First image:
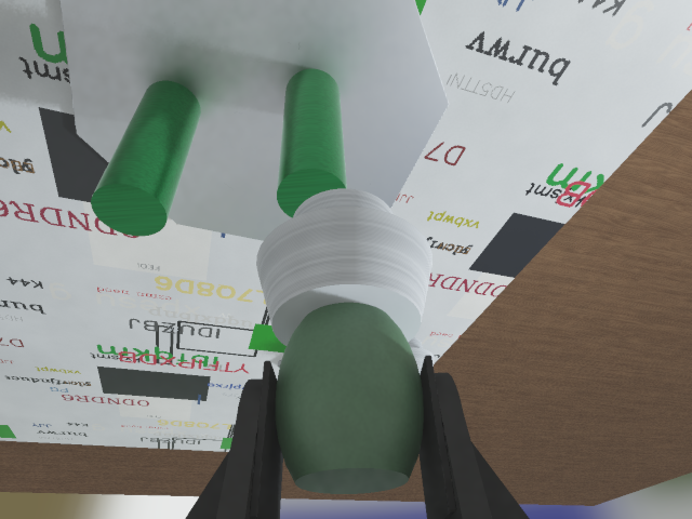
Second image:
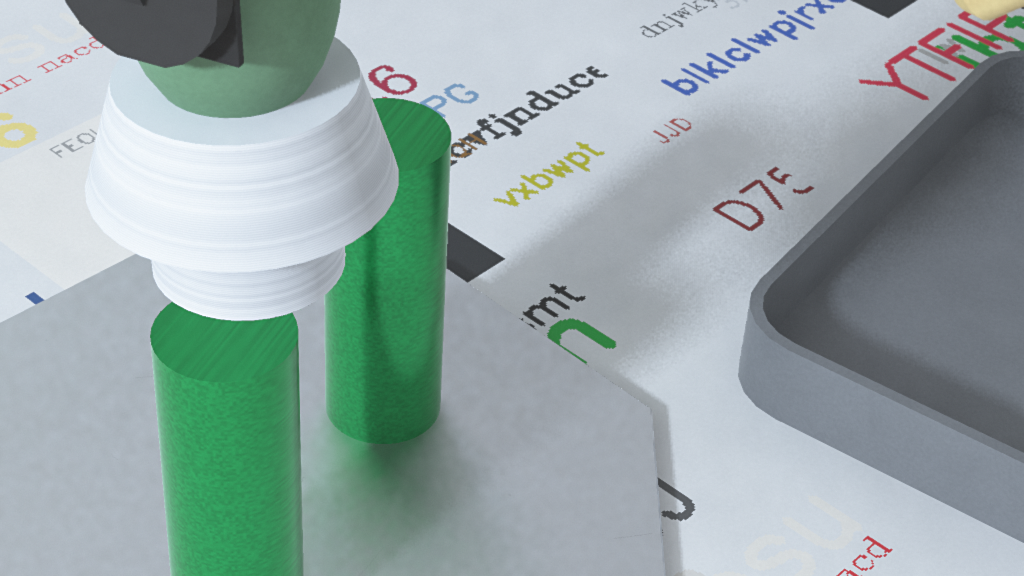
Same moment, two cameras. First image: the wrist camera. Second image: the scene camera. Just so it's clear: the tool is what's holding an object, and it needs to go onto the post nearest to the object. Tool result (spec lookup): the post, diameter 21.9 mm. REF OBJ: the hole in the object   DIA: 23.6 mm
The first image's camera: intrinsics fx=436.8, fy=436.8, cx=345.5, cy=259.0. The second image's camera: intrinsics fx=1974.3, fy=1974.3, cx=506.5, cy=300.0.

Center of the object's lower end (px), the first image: (343, 226)
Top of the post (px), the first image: (312, 197)
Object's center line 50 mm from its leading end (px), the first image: (350, 425)
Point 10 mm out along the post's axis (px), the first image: (312, 219)
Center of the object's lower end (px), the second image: (249, 262)
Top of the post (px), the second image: (224, 332)
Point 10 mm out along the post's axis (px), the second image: (221, 280)
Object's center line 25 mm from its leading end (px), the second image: (237, 106)
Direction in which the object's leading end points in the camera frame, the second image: [-0.02, 0.79, 0.62]
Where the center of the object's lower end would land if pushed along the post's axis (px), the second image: (254, 390)
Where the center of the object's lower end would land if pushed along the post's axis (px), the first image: (339, 169)

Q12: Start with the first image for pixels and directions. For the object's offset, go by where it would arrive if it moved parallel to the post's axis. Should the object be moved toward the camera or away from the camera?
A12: away from the camera

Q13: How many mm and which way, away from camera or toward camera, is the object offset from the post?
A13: 10.6 mm toward the camera.

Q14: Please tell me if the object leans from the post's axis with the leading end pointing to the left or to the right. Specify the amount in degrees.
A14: Right, 1°

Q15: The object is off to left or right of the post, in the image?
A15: Right

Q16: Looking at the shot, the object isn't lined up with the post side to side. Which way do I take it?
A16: Left

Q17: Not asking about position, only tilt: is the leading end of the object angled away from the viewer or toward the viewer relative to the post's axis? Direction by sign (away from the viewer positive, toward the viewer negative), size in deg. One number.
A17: -3

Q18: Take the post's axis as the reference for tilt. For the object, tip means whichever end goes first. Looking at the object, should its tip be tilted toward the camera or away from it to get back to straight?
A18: away

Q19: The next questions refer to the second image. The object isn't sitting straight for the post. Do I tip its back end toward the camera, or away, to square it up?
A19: Toward

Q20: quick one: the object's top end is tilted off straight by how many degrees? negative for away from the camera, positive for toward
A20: -2°

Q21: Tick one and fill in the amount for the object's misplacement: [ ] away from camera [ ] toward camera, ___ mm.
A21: Toward camera, 13.0 mm
